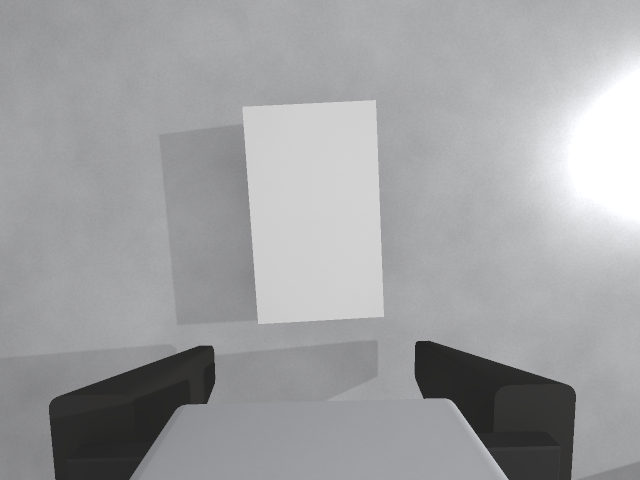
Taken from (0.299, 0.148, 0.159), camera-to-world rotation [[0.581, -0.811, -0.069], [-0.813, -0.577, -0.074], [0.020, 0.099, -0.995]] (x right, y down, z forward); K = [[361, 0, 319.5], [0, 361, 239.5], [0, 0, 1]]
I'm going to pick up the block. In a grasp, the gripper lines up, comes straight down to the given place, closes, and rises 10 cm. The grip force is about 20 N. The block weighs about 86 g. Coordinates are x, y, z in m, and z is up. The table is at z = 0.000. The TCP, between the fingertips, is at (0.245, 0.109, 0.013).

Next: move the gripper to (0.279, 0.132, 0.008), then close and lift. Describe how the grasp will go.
It's held firmly, and lifts cleanly.

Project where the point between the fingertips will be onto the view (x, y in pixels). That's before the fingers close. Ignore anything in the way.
(316, 262)

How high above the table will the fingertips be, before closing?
0.008 m

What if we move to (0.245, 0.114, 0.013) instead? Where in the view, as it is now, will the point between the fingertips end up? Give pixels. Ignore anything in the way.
(304, 355)
